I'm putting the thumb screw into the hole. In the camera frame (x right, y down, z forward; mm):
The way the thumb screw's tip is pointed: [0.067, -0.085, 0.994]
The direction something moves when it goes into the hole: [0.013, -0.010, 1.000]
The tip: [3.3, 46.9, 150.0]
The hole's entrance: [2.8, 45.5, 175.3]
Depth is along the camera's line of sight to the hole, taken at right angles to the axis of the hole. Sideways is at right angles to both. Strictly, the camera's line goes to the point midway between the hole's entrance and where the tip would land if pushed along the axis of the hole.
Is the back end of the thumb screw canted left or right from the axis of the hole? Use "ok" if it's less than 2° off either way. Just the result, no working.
left
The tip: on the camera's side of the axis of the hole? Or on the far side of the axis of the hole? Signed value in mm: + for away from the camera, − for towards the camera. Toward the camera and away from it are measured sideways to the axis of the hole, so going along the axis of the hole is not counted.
1.2
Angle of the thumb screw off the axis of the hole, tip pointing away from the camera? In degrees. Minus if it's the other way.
-4
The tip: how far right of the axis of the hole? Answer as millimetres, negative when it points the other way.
0.8
